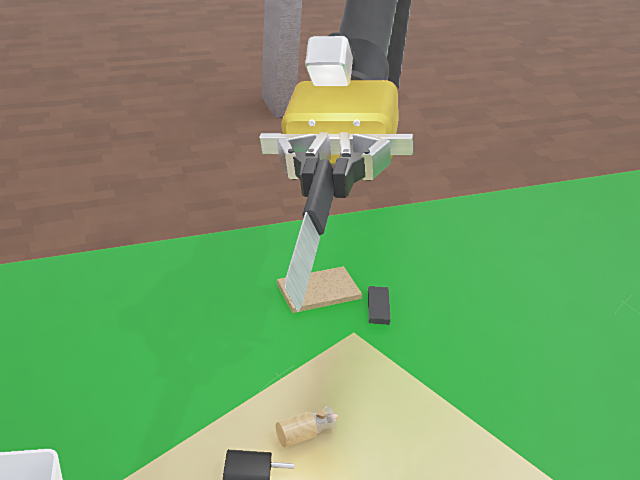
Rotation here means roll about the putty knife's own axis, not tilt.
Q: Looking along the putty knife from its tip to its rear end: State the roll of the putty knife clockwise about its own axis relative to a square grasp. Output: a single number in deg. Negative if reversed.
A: -18
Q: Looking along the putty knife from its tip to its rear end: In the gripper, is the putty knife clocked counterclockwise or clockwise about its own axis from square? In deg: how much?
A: counterclockwise, 18°
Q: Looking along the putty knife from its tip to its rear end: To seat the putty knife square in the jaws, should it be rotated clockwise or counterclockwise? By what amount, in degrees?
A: clockwise, 18°
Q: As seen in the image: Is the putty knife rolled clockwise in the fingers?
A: no
